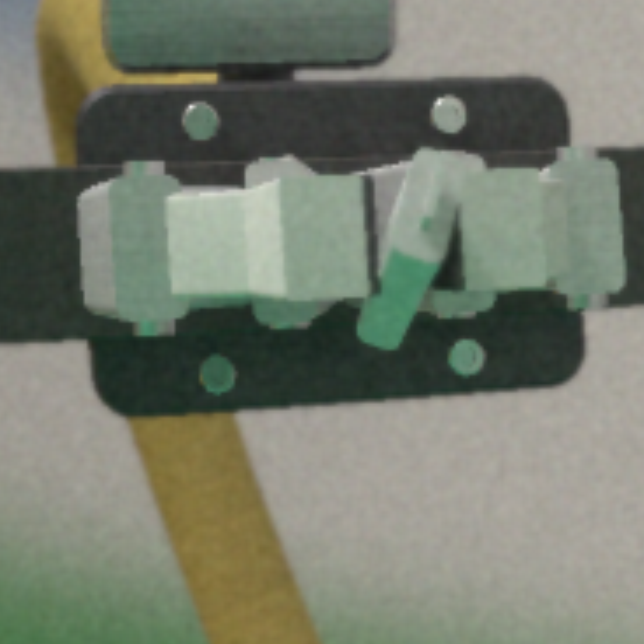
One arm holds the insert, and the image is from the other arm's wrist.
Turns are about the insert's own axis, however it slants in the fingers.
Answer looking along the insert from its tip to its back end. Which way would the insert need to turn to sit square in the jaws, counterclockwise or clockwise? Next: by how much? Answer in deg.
20.6 degrees counterclockwise

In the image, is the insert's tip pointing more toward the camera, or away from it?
Toward
